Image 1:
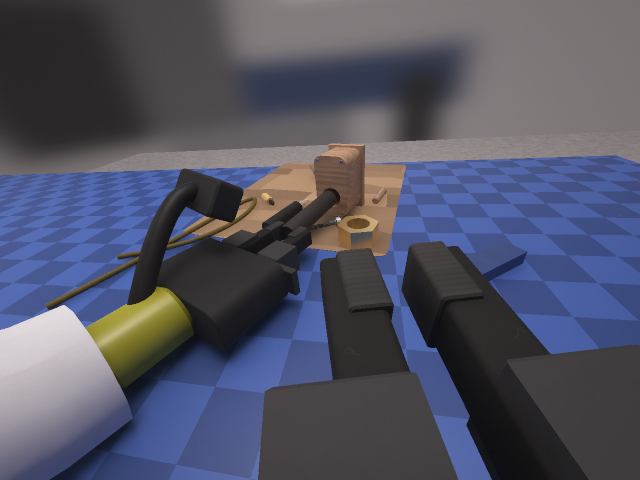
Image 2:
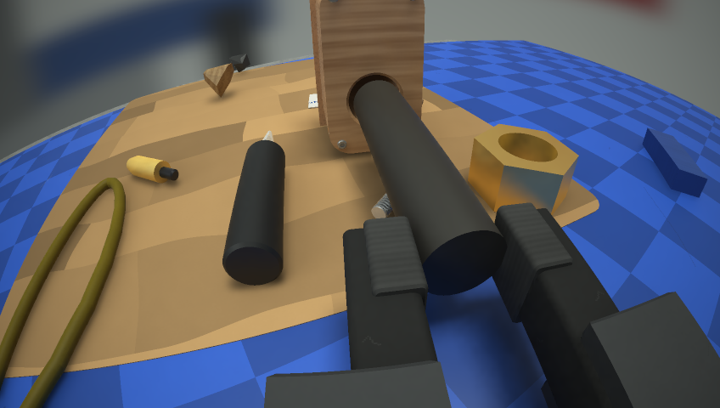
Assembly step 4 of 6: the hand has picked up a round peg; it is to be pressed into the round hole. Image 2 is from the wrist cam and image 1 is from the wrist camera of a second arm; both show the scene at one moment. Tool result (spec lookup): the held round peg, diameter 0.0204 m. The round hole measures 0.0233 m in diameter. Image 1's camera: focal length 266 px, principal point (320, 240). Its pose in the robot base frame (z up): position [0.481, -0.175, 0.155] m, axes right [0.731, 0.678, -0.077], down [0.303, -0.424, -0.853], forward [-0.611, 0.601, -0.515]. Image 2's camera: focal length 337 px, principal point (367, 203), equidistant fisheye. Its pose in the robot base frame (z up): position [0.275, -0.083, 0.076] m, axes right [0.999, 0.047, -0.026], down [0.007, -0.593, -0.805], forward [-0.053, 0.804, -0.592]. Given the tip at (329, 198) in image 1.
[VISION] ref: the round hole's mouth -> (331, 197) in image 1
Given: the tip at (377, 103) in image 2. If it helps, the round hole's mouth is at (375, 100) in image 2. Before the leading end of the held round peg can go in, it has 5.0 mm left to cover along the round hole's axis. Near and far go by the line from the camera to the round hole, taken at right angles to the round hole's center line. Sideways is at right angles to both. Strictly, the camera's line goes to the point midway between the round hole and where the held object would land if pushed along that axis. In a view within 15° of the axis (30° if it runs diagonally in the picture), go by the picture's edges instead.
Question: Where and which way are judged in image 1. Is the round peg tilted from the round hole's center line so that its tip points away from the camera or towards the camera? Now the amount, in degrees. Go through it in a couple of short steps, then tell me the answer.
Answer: Tip at (329, 198)
50 mm back along its center line: (308, 216)
If it were straight, that would be at (308, 214)
The difference has a component of 1.0 px away from the camera
At about 0.67 px/mm, that's 1.0 / 0.67 = 1.5 mm
Its back end leans asin(1.5 / 50) = 2° that way, so its tip points towards the camera
So: 2° towards
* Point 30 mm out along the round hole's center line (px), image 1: (319, 206)
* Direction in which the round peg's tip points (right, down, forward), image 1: [0.49, -0.52, 0.70]
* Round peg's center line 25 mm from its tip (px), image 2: (392, 128)
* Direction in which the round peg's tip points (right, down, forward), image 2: [-0.18, -0.62, 0.77]
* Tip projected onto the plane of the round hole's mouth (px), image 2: (375, 99)
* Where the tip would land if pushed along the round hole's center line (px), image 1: (331, 196)
